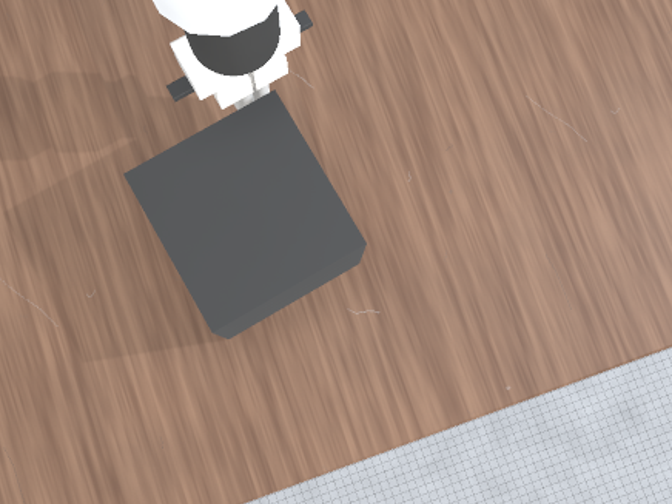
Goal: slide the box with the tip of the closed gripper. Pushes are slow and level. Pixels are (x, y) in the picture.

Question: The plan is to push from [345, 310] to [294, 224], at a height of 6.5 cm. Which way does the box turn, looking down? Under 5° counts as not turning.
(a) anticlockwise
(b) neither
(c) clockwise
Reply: a
